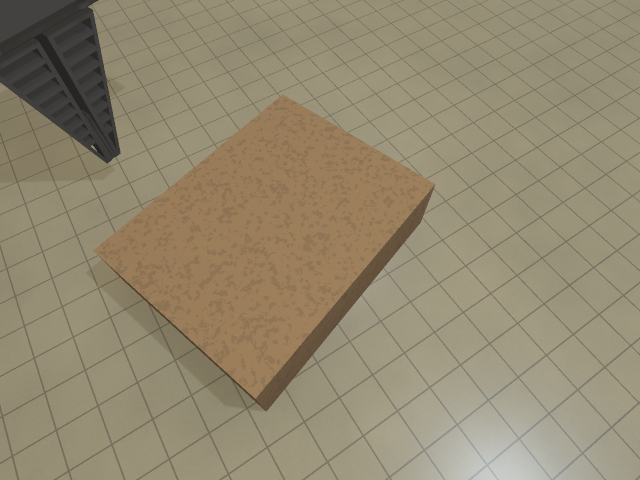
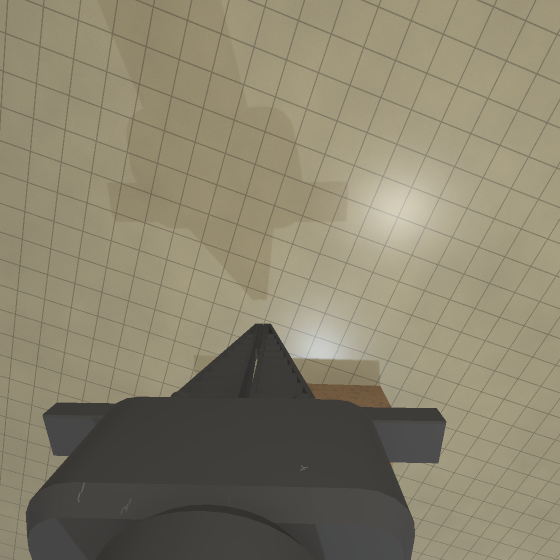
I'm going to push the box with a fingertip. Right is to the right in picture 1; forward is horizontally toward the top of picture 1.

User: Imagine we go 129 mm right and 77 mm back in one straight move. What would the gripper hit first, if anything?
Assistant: The box
